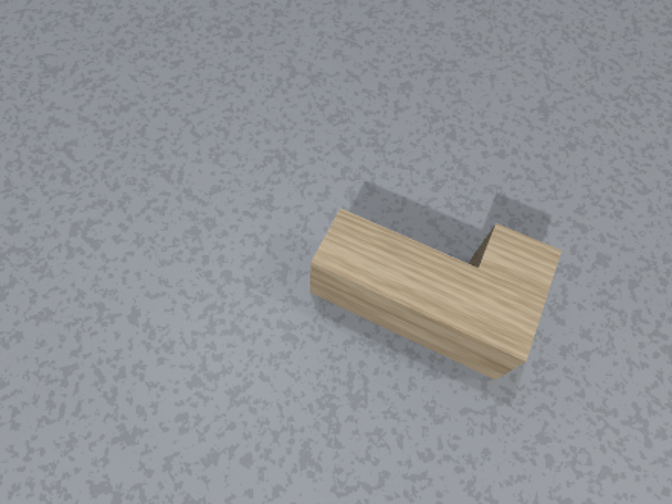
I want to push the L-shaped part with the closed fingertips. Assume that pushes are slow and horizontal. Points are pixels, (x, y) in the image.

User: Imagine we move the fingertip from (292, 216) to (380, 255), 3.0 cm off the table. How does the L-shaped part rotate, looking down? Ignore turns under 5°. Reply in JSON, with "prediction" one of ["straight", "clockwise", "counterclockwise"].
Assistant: {"prediction": "straight"}
